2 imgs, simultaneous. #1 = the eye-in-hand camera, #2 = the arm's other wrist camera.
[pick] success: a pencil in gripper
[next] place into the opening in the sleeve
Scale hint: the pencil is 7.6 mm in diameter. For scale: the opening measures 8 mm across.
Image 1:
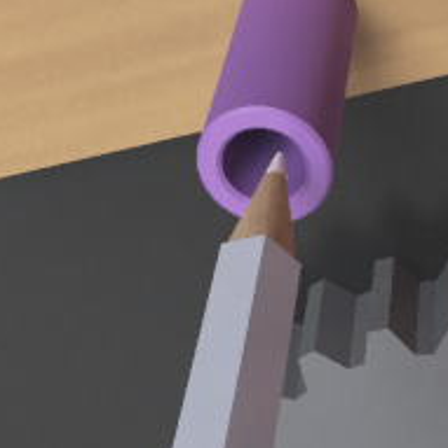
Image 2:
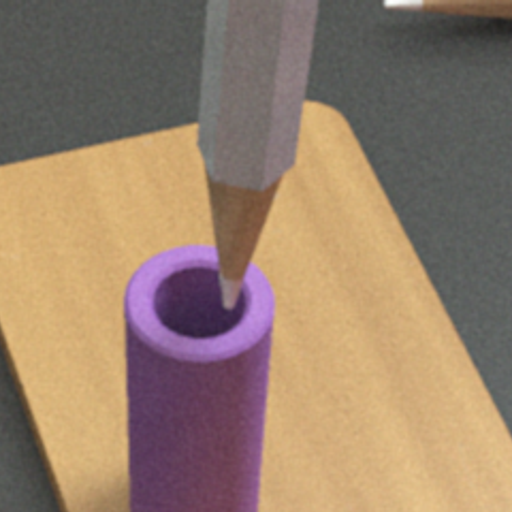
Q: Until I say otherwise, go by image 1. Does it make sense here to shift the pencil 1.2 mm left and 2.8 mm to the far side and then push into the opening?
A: No. Tilt the pencil's back end 2° to the far side, pivoting on its leading end. Then make that move, and slide it straight in.
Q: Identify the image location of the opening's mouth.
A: (263, 168)
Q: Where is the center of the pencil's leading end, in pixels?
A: (280, 155)
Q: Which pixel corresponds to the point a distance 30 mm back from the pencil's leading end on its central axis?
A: (236, 377)
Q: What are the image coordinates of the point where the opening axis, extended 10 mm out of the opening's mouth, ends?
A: (247, 234)
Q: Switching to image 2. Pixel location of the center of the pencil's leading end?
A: (228, 305)
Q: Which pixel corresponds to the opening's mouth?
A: (199, 299)
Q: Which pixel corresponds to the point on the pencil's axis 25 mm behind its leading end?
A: (253, 81)
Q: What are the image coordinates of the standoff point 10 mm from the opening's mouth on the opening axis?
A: (201, 216)
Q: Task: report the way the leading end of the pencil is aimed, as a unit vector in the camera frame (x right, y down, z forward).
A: [-0.09, 0.50, 0.86]
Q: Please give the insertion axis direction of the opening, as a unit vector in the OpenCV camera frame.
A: [-0.05, 0.51, 0.86]
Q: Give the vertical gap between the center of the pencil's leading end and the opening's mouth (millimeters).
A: 1.4 mm
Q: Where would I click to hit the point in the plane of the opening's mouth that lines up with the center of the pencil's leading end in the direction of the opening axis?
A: (228, 316)
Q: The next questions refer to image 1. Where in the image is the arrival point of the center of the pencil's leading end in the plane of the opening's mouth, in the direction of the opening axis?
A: (281, 147)
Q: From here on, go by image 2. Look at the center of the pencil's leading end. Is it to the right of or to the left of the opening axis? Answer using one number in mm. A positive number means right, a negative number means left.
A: 2.5
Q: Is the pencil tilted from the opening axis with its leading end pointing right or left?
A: left
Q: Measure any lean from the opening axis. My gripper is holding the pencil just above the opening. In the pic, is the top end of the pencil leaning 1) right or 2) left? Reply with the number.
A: 1
